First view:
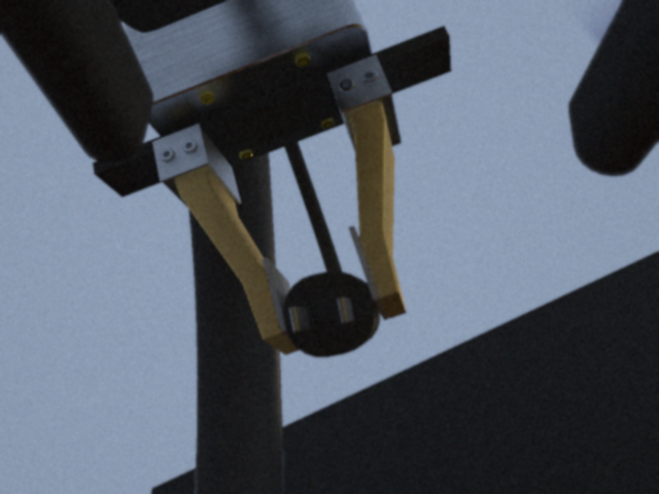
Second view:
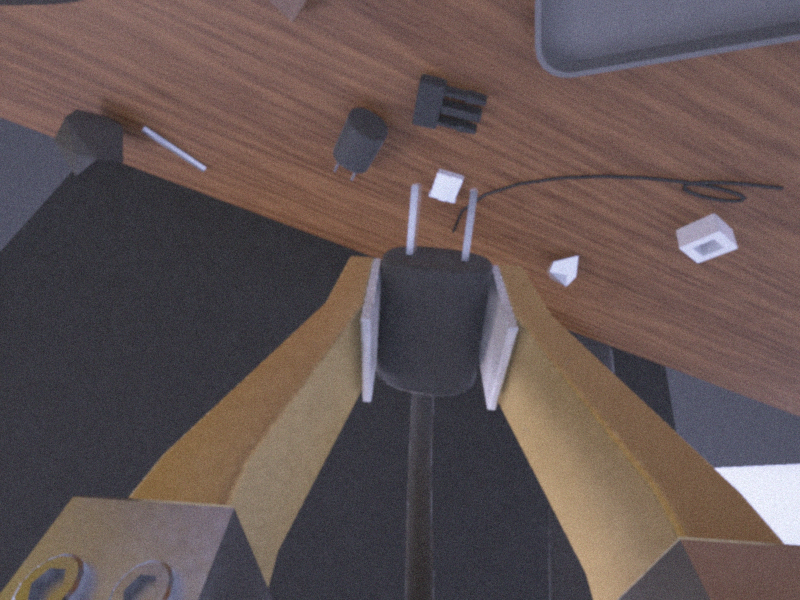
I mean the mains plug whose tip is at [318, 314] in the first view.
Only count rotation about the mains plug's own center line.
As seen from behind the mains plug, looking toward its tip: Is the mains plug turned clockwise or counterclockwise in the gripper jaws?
Counterclockwise
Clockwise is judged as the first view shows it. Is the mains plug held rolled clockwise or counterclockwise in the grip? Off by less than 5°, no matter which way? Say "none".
Clockwise
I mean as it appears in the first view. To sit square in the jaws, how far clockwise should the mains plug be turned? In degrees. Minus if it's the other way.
-8
